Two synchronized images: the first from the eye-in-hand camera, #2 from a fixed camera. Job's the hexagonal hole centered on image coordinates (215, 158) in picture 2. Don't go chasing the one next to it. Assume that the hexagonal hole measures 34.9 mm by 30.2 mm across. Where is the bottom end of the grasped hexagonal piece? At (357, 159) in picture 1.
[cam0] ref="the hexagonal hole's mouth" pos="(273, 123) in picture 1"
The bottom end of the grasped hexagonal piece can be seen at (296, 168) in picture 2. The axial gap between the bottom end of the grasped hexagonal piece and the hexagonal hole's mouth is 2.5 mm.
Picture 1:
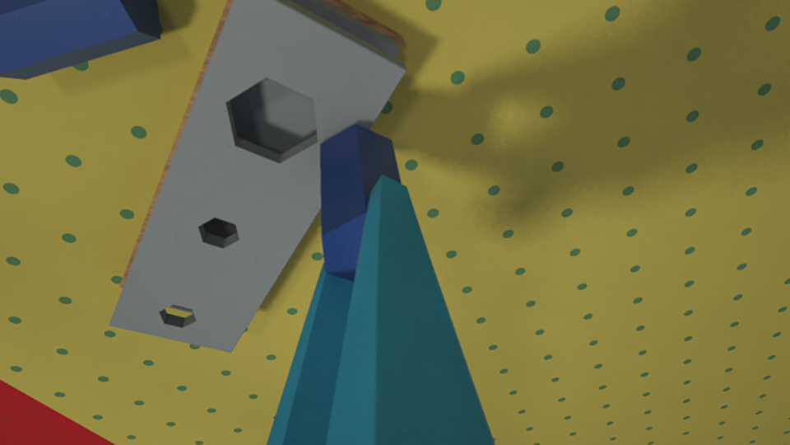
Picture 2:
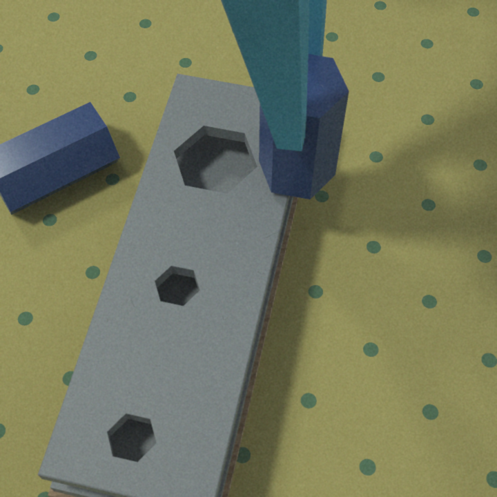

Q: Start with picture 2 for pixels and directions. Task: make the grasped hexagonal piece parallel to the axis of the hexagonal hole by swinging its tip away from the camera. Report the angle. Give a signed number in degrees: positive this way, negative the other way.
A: 0.0
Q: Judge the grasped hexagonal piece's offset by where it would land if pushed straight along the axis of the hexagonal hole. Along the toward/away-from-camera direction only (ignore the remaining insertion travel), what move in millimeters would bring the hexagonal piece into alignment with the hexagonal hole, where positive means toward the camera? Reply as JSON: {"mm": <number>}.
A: {"mm": -5.9}
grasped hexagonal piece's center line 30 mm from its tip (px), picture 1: (362, 208)
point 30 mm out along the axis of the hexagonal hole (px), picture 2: (212, 112)
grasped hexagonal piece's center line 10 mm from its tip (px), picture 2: (298, 153)
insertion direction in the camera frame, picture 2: [0.00, 0.48, 0.88]
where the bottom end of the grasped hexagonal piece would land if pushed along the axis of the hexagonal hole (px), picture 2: (296, 171)
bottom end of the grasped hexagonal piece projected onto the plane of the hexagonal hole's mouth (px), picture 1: (356, 155)
